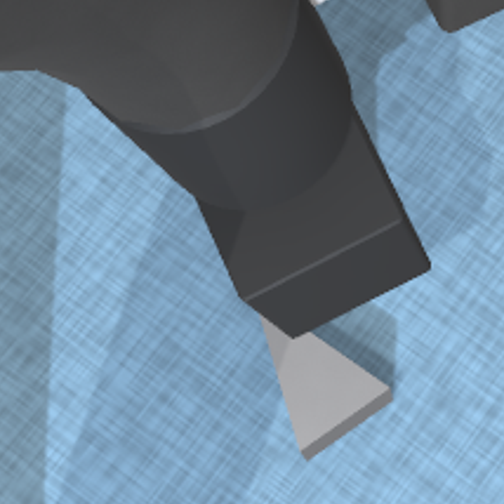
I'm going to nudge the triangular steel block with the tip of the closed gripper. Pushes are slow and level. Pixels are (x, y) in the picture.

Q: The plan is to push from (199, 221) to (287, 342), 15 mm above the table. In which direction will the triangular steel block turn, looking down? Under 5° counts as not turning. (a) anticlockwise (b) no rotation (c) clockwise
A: b

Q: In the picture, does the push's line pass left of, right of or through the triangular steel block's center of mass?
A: Through it

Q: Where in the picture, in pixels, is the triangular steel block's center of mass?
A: (317, 383)
